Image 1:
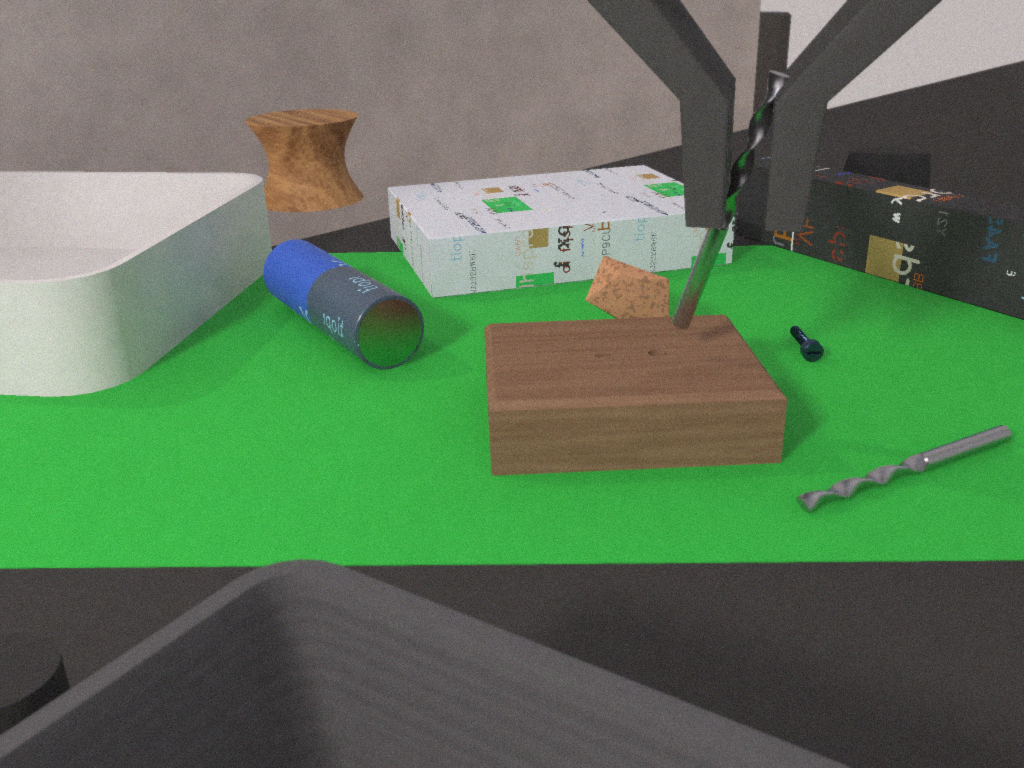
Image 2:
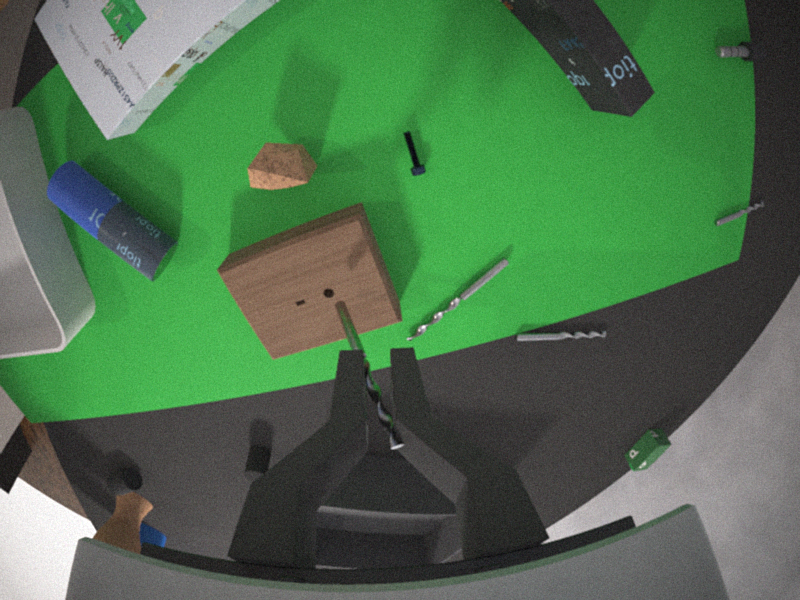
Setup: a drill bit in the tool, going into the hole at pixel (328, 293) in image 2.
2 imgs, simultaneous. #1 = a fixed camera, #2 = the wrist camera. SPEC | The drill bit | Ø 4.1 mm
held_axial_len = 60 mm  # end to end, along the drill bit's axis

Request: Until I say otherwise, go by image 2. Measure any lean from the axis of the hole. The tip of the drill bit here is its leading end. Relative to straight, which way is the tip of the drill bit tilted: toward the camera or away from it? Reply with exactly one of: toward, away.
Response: toward
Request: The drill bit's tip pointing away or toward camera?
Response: toward
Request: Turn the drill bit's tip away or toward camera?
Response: away
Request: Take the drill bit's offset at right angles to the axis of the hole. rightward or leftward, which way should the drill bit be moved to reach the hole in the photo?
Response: leftward
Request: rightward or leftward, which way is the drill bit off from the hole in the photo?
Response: rightward
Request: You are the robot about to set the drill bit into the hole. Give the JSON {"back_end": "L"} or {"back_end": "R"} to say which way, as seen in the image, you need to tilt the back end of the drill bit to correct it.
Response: {"back_end": "L"}
